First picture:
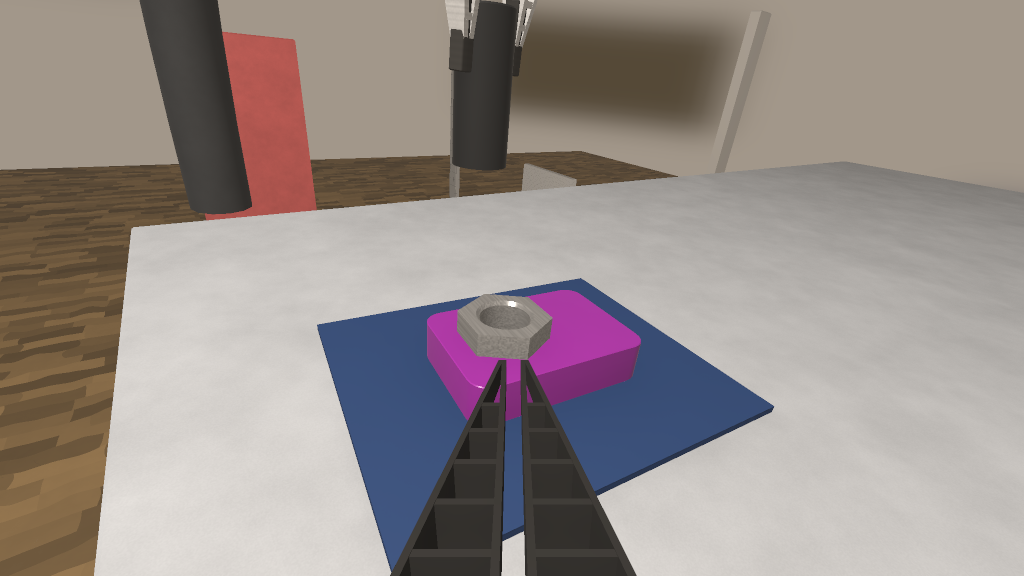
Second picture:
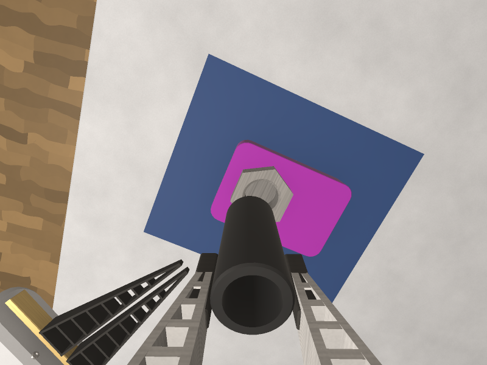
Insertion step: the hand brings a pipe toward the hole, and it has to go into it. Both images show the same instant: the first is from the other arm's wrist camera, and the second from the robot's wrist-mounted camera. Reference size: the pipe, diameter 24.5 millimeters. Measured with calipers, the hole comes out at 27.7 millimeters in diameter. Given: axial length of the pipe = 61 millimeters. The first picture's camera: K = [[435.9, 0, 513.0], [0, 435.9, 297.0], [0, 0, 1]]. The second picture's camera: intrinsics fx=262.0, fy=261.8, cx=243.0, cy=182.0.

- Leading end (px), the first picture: [479, 164]
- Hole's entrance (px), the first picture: [505, 314]
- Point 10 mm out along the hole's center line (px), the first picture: [506, 297]
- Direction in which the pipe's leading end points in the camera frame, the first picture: [-0.08, 0.89, 0.46]
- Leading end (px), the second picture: [249, 218]
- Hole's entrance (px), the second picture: [261, 197]
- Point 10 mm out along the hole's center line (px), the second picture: [262, 201]
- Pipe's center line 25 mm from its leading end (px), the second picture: [250, 241]
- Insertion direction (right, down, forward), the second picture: [0.01, -0.26, 0.97]
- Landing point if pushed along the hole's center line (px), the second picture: [248, 180]
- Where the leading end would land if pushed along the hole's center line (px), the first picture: [472, 311]
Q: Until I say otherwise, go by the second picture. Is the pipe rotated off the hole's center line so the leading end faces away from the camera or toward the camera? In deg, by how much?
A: 0°
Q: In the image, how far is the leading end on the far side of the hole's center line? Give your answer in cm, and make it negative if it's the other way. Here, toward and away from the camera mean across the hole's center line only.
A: -1.5
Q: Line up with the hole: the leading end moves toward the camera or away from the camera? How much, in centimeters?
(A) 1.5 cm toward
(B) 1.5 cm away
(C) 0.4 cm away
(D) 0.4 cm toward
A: B
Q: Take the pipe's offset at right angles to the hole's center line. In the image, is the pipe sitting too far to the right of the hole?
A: No
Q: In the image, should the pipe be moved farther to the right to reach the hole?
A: Yes
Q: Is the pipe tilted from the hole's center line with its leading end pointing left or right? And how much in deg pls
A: 0°
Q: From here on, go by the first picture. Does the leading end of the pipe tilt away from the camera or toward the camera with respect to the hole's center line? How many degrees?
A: 0°
